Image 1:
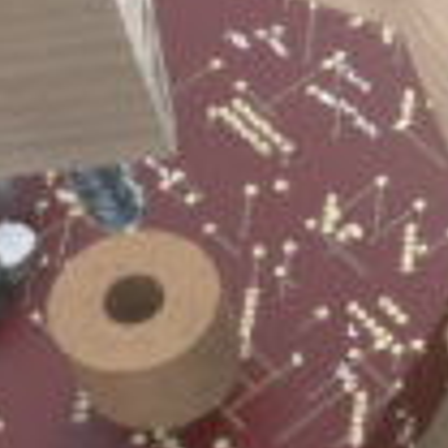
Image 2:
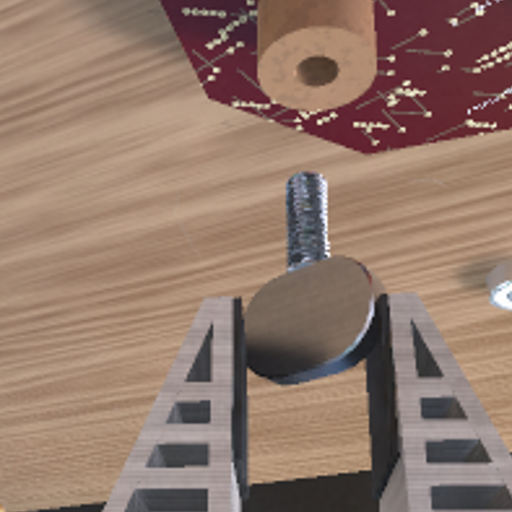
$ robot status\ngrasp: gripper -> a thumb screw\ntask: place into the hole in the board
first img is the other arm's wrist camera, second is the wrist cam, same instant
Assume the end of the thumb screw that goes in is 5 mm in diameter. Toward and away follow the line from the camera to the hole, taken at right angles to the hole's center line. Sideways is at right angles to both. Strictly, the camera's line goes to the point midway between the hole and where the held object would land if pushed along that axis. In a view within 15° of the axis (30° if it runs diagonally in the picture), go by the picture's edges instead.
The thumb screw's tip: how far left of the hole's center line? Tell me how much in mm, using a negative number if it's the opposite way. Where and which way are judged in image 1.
-1.8
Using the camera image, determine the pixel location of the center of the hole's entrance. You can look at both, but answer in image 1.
(133, 299)
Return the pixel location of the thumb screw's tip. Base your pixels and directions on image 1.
(115, 209)
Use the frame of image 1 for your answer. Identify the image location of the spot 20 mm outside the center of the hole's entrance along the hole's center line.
(63, 152)
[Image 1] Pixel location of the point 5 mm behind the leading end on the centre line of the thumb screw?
(97, 170)
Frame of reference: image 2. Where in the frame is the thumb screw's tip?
(305, 182)
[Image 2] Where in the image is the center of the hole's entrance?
(317, 71)
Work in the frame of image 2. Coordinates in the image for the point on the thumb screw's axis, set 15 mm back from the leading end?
(308, 292)
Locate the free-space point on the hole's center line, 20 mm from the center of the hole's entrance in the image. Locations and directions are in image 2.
(322, 209)
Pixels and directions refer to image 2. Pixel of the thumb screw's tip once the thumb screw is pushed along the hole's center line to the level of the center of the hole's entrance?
(302, 86)
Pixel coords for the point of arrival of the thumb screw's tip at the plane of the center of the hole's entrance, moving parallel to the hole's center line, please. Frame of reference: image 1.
(162, 312)
